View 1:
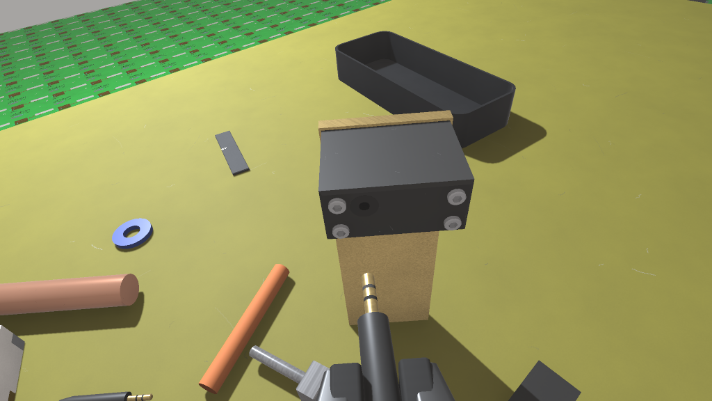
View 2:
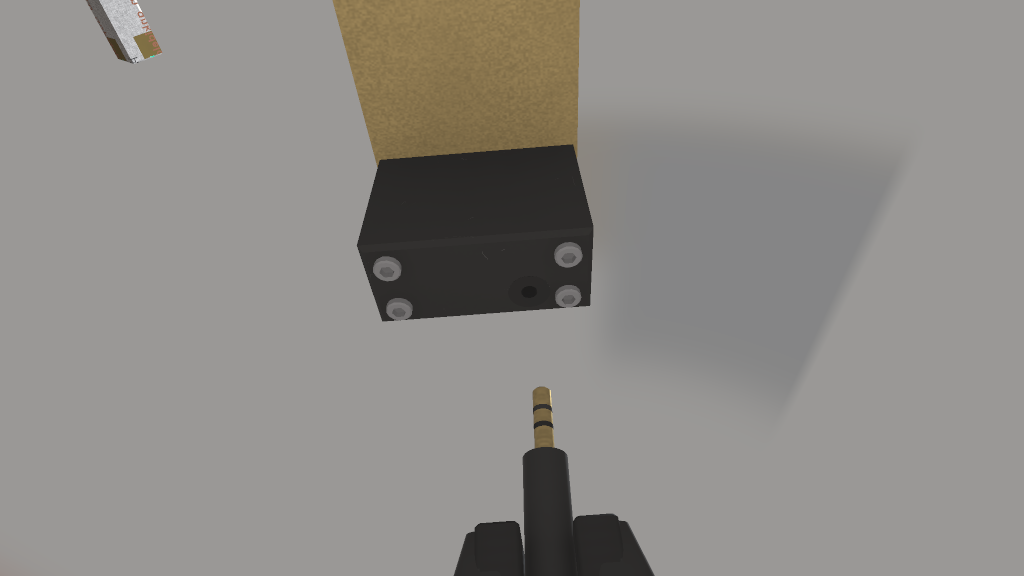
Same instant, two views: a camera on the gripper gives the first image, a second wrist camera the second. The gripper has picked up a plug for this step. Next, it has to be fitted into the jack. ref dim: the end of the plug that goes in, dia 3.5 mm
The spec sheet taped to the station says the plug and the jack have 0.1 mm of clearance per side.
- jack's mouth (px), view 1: (364, 206)
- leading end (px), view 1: (367, 275)
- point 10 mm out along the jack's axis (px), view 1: (366, 228)
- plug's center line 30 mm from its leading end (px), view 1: (380, 386)
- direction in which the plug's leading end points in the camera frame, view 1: [-0.07, -0.66, 0.75]
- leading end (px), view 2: (541, 390)
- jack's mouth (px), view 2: (529, 291)
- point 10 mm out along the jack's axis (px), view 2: (532, 324)
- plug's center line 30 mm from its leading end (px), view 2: (550, 555)
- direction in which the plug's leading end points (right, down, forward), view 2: [-0.01, -0.71, 0.71]
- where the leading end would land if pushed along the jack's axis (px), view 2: (531, 291)
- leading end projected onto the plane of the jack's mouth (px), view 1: (362, 206)

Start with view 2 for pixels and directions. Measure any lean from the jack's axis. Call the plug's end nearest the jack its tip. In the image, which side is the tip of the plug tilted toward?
Right

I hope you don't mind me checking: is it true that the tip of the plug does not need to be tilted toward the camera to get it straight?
Yes

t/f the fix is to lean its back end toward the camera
true

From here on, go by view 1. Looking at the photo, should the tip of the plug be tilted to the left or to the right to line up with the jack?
To the right.

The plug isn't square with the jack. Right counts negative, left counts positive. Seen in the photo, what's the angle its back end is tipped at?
-2°

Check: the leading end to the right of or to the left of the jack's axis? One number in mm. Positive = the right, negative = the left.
-0.6

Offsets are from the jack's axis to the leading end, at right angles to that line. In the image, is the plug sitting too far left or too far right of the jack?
Left
